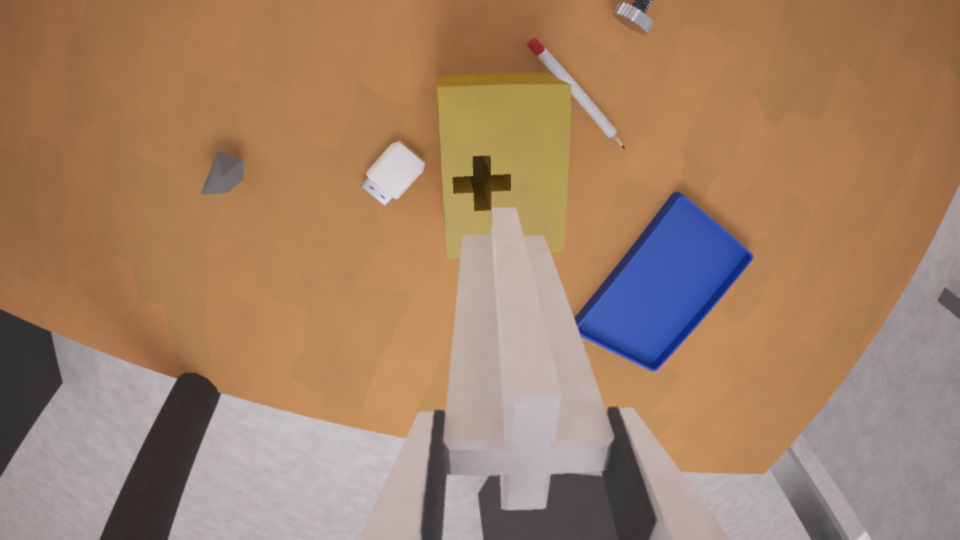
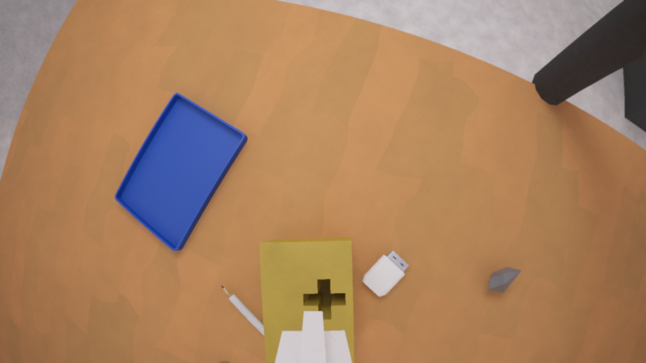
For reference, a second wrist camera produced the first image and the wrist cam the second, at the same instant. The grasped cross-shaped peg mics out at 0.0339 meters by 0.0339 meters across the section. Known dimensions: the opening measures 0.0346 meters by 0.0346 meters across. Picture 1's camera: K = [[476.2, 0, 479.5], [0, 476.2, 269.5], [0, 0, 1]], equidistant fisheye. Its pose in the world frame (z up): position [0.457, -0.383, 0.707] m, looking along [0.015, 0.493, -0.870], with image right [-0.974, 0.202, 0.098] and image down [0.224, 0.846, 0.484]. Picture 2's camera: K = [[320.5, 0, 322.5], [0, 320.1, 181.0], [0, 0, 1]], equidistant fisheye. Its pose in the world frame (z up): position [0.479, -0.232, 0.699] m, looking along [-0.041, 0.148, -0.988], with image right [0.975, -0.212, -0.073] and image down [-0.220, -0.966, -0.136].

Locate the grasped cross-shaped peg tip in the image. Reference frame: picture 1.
x=503, y=245
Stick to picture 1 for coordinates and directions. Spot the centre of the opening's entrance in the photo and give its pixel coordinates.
x=482, y=183
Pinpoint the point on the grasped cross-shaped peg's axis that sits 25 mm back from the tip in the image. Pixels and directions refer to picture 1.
x=506, y=268
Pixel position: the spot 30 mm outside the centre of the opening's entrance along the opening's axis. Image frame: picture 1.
x=487, y=201
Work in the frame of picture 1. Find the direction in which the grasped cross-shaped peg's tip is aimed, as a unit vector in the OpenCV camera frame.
[0.00, -0.40, 0.92]
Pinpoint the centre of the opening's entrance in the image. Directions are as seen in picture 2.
x=324, y=299
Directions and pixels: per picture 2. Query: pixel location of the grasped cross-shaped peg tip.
x=313, y=338
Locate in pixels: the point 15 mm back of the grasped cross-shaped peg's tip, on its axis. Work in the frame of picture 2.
x=313, y=350
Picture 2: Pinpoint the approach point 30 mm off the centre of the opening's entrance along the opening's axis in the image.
x=321, y=309
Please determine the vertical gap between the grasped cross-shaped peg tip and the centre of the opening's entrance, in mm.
87
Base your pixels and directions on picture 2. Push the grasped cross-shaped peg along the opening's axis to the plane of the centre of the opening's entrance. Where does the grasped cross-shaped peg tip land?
x=324, y=302
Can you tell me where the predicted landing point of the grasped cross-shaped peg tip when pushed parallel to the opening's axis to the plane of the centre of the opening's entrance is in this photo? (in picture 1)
x=482, y=180
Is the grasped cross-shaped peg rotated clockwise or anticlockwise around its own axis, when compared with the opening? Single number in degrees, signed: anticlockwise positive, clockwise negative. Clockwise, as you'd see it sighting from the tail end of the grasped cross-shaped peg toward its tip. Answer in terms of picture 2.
-2
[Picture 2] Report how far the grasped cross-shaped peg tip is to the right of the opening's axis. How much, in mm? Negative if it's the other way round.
0
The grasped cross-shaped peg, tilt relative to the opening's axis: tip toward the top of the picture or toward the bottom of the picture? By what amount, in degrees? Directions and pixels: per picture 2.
5° up
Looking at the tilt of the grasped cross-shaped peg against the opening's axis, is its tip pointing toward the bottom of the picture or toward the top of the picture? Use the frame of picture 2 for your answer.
Up
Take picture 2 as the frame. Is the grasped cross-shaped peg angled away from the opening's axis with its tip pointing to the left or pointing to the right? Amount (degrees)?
6° left
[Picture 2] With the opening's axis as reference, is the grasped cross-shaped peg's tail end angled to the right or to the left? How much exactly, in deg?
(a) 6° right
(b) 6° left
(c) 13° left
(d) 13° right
a
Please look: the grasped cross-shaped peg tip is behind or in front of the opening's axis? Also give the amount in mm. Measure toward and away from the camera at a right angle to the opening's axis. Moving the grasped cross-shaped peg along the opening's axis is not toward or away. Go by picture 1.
2 mm in front
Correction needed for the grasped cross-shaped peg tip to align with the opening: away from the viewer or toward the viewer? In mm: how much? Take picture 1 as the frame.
2 mm away
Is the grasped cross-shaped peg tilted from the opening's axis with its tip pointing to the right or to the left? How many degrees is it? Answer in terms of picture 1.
4° right
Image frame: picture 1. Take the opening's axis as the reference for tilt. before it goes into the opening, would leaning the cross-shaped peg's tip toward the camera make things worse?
no
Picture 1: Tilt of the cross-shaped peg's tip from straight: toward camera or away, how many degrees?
Away, 7°
